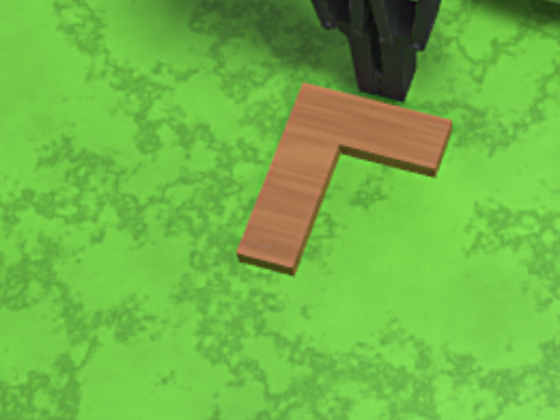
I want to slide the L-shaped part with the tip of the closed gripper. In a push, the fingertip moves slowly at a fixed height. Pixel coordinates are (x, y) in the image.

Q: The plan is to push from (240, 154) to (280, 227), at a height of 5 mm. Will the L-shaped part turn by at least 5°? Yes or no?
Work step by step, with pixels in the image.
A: In the image, it goes mostly down.
The center of mass is at (331, 164).
The push's line passes left of the center of mass.
Pushing down, left of the center of mass, turns it counterclockwise.
Answer: Yes
